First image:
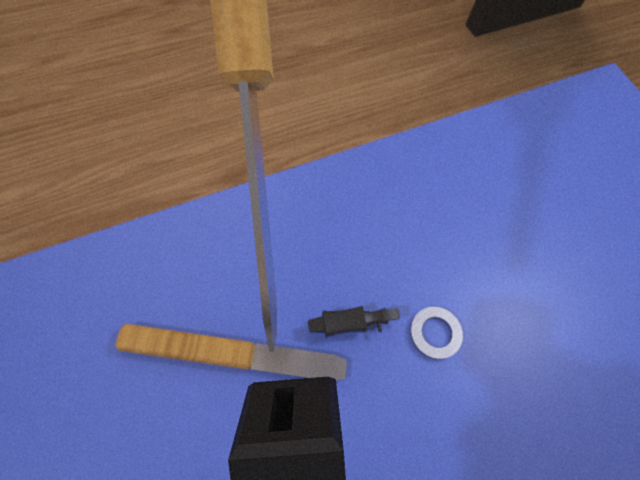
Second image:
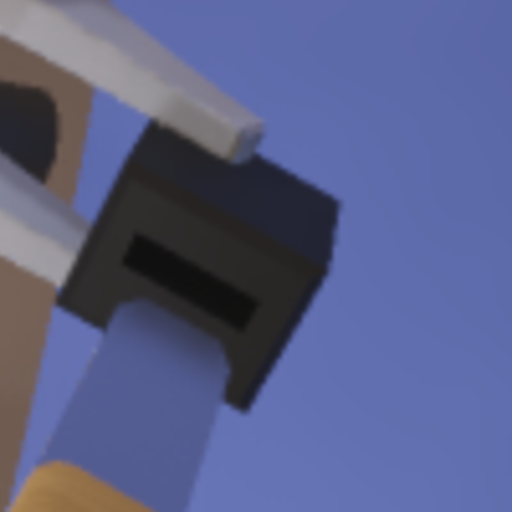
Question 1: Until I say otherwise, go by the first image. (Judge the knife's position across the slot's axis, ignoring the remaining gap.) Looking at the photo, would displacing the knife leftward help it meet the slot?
No
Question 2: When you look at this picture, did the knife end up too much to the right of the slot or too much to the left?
left
